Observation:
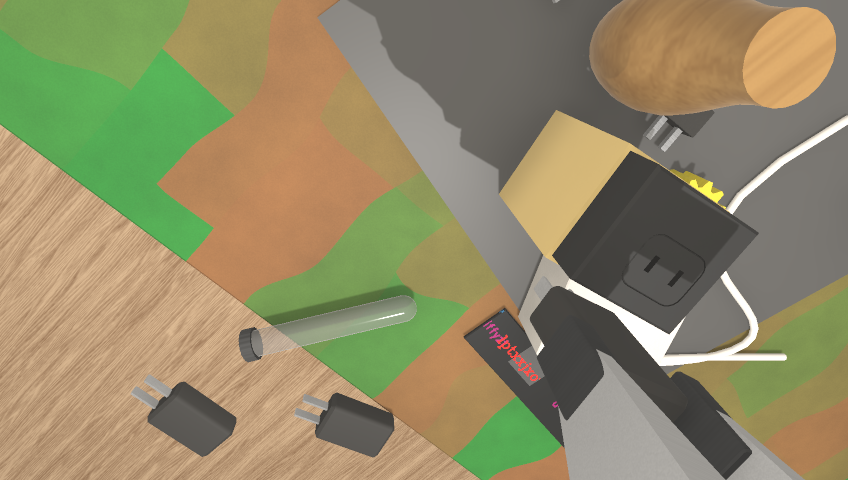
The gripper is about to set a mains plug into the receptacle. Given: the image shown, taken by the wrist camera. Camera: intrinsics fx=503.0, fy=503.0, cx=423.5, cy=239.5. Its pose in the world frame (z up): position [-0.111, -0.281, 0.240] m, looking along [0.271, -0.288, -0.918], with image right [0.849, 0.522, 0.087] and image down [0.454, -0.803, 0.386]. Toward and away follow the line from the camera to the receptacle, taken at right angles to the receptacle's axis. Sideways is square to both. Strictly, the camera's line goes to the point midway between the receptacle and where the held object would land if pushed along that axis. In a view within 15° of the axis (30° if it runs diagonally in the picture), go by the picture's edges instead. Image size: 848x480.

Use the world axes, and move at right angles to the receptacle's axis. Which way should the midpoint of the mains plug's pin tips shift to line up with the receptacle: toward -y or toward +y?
+y
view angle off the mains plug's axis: 38 degrees
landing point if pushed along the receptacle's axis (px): (551, 288)
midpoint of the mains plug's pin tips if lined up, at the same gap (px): (664, 272)

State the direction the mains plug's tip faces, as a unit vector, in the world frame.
[-0.06, 0.01, -1.00]

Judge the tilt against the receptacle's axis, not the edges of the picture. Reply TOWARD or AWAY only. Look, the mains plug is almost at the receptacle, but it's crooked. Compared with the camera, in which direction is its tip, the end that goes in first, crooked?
TOWARD

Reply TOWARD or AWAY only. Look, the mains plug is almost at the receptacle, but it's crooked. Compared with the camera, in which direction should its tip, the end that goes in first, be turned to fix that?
AWAY

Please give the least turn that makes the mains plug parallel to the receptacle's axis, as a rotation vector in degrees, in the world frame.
[-1, -4, 0]
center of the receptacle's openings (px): (663, 271)
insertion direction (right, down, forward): [-0.09, -0.39, 0.92]
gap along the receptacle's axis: 0.6 mm
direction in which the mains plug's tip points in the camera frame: [-0.13, -0.42, 0.90]
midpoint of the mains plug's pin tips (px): (552, 288)
